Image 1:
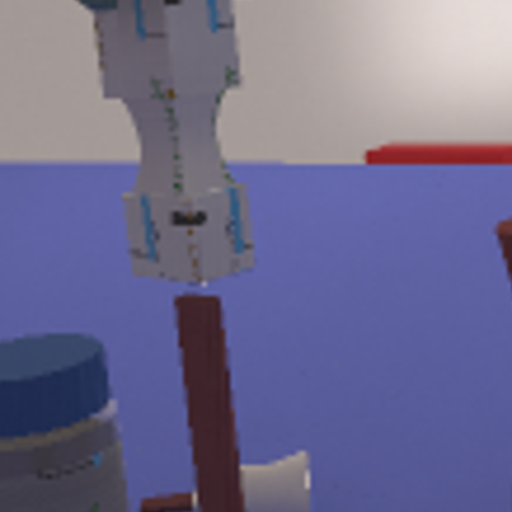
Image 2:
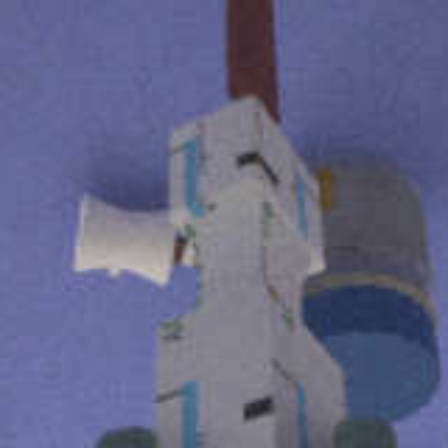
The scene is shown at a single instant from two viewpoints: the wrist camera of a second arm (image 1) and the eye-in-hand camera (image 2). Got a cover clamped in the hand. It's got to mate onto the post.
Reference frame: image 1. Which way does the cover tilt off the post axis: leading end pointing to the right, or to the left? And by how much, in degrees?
0°
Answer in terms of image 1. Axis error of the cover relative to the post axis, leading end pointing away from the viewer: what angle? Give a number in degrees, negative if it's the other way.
0
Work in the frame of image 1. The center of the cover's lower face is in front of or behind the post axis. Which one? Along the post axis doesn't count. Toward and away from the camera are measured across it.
Behind
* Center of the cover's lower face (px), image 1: (193, 271)
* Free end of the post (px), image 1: (197, 298)
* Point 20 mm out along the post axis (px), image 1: (182, 172)
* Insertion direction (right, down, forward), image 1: [0.09, 0.99, 0.13]
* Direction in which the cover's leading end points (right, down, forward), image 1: [0.09, 0.99, 0.13]
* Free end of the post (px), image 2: (253, 105)
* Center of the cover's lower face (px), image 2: (246, 160)
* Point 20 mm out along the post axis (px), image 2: (258, 229)
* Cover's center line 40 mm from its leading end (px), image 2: (255, 431)
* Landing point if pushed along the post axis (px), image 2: (245, 143)
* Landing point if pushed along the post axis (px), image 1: (196, 289)
